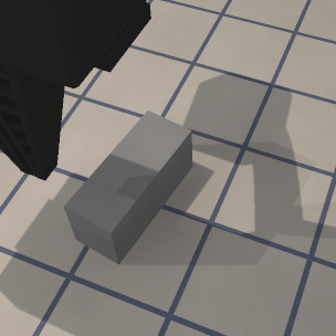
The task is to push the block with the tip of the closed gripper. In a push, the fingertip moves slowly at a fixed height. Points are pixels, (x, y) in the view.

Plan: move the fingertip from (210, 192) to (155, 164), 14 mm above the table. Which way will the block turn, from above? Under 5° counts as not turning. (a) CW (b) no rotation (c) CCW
c
